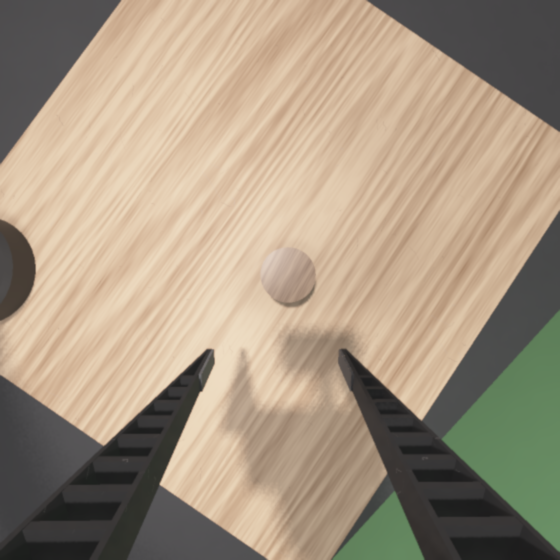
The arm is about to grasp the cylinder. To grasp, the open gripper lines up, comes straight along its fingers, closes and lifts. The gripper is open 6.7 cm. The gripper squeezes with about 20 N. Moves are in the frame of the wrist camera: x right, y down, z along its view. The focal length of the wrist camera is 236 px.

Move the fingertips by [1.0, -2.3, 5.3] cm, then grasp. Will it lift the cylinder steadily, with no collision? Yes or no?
No

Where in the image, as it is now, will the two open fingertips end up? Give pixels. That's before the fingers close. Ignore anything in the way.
[247, 304] and [334, 304]

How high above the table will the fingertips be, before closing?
1.4 cm

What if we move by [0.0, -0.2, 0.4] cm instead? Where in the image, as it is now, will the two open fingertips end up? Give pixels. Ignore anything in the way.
[215, 349] and [335, 349]

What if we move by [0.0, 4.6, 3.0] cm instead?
[227, 410] and [327, 410]

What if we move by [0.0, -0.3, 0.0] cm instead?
[215, 351] and [338, 351]

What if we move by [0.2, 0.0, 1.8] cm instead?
[225, 346] and [333, 346]
